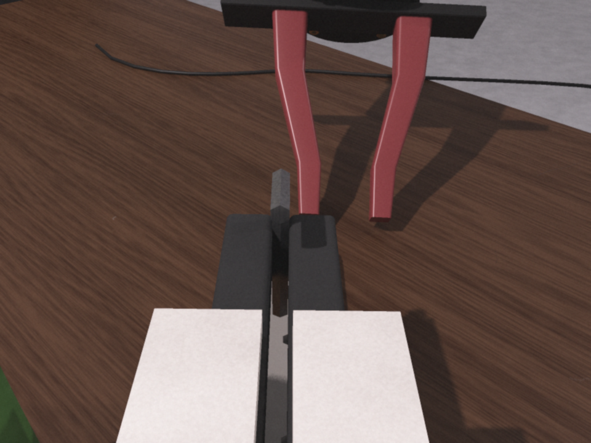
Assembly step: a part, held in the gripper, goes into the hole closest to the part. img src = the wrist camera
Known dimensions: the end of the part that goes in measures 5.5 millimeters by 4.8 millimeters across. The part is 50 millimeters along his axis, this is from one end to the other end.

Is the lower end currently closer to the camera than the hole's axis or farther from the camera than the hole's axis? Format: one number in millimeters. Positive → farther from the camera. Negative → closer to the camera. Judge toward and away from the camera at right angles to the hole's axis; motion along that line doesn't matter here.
-6.3

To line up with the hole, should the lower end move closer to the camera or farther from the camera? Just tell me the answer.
Farther

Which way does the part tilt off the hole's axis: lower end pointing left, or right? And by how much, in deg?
Left, 0.8°

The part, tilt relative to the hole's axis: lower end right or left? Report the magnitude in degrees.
Left, 0.8°

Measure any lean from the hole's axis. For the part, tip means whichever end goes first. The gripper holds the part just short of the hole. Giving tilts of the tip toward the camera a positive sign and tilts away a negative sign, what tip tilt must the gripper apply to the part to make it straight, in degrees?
-2.6°

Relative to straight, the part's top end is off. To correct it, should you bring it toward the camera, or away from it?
toward
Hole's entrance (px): (290, 339)
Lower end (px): (280, 312)
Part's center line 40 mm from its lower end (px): (280, 203)
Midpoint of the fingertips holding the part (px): (280, 242)
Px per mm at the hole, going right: 2.9
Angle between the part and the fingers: 90.0°
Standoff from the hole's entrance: 18.9 mm
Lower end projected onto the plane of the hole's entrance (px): (280, 353)
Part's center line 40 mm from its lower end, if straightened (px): (278, 207)
